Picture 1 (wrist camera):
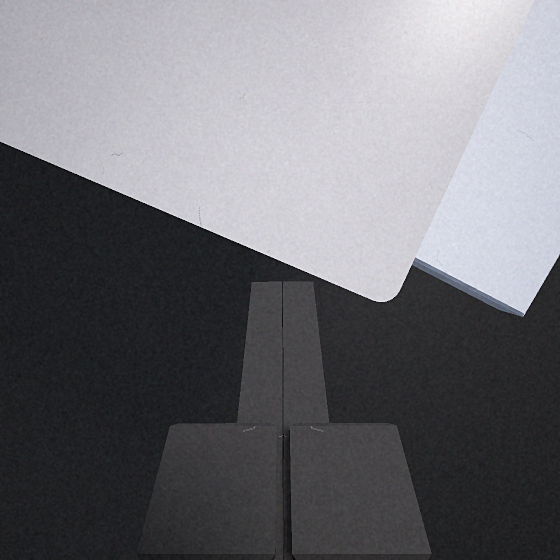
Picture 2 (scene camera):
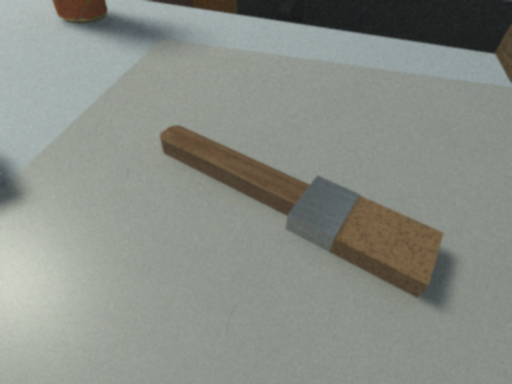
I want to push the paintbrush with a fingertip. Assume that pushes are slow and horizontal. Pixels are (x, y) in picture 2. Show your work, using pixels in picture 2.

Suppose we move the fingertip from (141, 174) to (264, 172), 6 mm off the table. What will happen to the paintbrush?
Center of mass: (297, 199)
Looking along the push, its line passes 23 mm left of the center of mass.
Pushing on the left turns it clockwise.
Answer: It slides, and turns clockwise by about 25° (seen from above).
